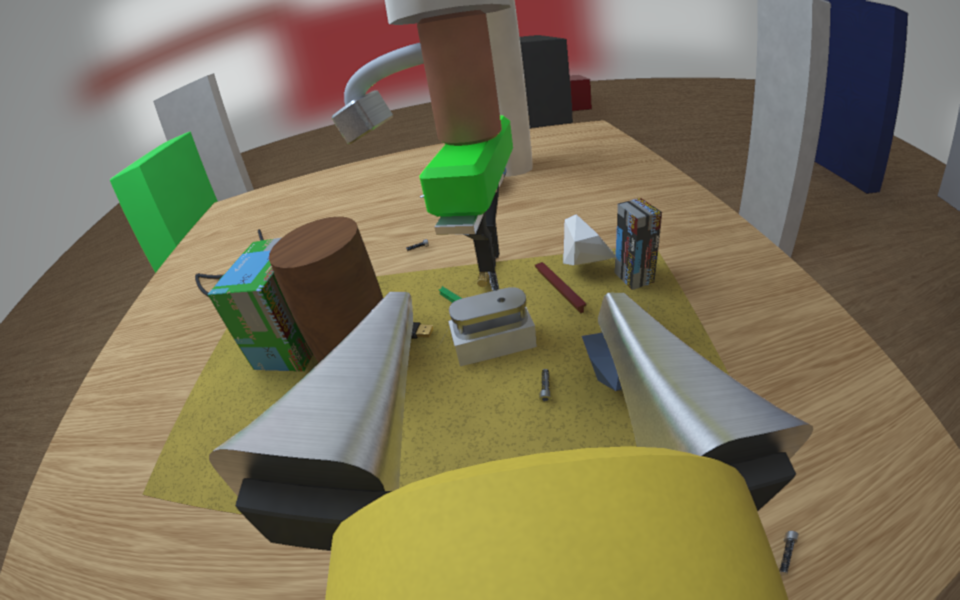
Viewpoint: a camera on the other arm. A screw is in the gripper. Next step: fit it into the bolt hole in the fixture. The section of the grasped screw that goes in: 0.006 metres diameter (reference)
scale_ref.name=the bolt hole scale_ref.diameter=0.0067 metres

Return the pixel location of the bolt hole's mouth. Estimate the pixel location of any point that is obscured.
[501, 300]

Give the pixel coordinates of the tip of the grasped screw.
[495, 289]

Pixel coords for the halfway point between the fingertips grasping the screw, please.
[489, 262]

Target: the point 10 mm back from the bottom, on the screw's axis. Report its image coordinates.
[493, 277]

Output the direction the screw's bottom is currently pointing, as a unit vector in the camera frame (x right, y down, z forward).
[0.20, 0.84, 0.50]

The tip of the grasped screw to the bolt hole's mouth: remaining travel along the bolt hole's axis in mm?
10 mm

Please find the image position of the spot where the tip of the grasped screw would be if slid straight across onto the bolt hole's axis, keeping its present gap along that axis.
[499, 289]

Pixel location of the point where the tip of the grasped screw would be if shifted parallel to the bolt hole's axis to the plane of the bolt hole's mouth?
[497, 299]

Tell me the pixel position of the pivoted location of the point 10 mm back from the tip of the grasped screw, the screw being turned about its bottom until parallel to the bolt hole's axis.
[494, 278]

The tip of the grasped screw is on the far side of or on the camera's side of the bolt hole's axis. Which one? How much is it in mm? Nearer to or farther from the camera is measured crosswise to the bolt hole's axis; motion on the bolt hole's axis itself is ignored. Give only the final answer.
1 mm to the far side

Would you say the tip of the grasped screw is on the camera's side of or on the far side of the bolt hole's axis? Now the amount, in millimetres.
1 mm to the far side

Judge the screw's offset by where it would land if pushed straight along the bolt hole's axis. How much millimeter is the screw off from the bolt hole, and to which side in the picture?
3 mm to the left

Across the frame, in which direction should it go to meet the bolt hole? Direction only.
right

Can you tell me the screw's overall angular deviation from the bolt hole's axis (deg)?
8.0
